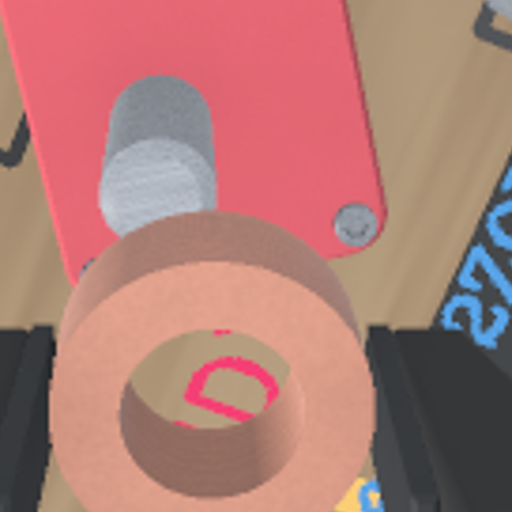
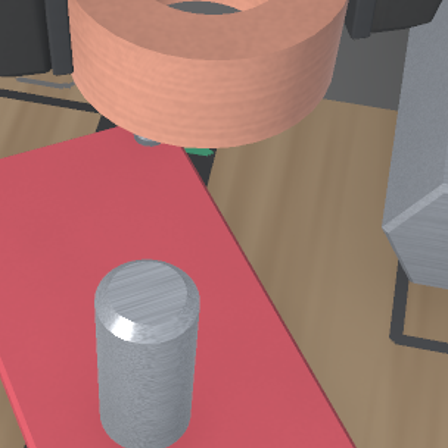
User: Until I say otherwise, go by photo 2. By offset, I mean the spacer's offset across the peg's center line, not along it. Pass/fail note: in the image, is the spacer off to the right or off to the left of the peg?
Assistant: Off to the right
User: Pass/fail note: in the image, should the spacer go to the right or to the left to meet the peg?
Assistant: To the left
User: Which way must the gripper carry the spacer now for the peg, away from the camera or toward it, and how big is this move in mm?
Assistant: Toward the camera, 1.1 mm.
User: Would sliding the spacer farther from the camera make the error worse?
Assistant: Yes
